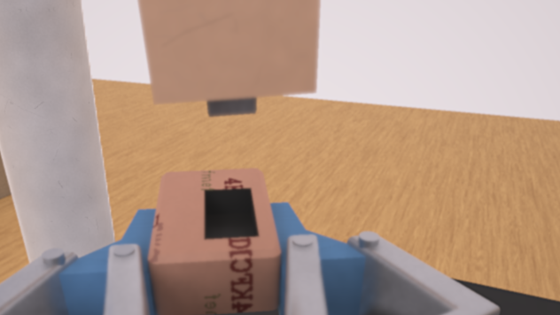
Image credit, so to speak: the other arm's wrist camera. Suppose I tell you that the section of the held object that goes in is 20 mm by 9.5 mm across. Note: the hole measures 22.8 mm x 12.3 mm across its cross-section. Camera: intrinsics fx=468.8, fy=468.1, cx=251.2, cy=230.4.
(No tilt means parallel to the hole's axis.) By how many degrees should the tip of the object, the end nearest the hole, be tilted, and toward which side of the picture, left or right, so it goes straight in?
2° to the left

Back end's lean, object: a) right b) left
b

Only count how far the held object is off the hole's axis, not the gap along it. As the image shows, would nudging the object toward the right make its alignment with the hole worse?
Yes

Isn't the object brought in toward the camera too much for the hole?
No

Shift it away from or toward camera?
Toward

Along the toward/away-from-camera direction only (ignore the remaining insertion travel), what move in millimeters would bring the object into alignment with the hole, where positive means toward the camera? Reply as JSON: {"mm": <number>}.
{"mm": 1}
